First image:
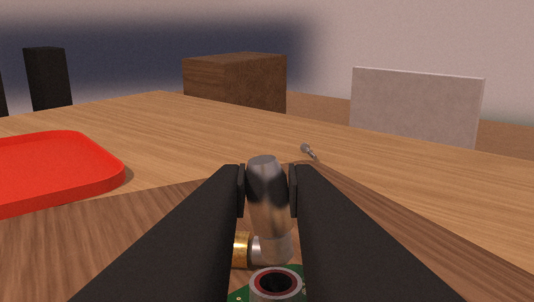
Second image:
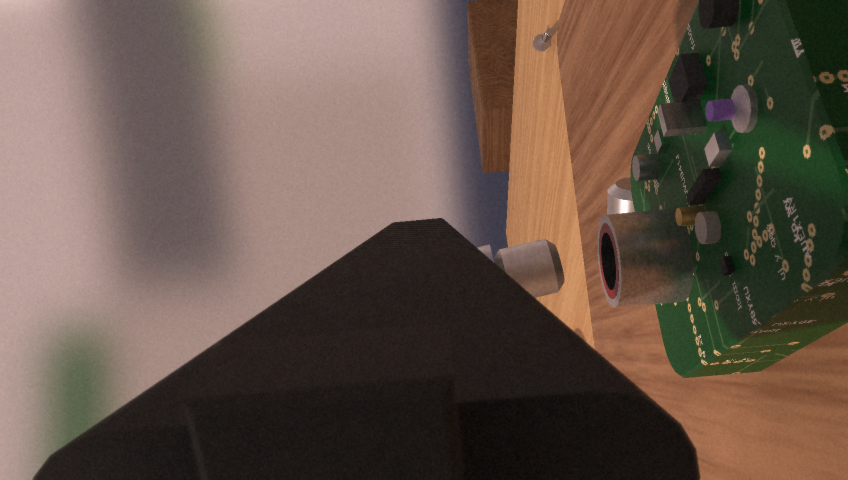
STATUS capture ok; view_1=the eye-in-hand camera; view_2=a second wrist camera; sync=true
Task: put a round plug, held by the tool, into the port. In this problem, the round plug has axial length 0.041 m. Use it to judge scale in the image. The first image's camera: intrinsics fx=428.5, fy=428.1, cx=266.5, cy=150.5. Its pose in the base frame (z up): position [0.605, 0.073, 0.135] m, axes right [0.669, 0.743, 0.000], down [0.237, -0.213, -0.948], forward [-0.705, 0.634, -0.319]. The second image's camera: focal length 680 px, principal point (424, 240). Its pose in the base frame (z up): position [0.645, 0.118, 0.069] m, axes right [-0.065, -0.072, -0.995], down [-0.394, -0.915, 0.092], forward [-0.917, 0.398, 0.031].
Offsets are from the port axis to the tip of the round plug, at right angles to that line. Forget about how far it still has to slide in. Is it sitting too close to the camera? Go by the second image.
Yes

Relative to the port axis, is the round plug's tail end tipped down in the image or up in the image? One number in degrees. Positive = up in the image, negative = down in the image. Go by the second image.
-8

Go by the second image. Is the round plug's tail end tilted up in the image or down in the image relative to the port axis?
Down
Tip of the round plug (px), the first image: (278, 259)
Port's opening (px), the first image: (275, 282)
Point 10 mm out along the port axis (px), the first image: (275, 260)
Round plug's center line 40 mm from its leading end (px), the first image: (262, 161)
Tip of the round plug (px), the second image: (559, 263)
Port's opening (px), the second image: (608, 261)
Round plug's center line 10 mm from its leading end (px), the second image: (515, 273)
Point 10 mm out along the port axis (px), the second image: (563, 265)
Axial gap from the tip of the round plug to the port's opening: 11.2 mm
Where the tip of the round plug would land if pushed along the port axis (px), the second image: (609, 258)
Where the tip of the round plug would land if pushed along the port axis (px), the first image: (278, 284)

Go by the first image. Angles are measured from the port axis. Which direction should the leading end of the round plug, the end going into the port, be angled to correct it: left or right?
left
